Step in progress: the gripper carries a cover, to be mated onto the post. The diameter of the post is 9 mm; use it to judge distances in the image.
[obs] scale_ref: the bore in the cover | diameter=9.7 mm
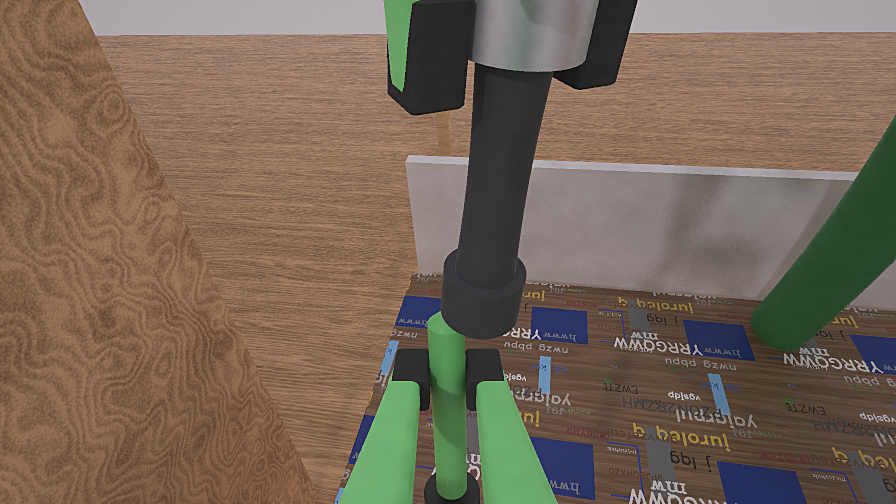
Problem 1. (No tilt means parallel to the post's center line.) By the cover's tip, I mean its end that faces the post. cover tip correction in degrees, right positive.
5

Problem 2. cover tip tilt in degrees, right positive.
-5

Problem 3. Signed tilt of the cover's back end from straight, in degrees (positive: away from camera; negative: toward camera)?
-10°

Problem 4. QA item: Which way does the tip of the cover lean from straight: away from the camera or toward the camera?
The tip leans 10° away from the camera.

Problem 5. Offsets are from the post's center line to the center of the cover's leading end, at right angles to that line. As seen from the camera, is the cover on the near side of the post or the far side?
near

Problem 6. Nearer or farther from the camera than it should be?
nearer
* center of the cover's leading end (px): (479,310)
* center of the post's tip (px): (445,316)
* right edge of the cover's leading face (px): (517,312)
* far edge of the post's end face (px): (445,310)
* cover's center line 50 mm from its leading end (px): (510,89)
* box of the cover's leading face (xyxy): [440, 285, 517, 340]
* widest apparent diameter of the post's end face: 21 px
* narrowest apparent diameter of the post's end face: 12 px
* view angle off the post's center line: 55°
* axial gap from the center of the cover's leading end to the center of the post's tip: 5.0 mm
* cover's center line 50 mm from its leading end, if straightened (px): (479,75)
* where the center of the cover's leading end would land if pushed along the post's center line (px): (479,329)
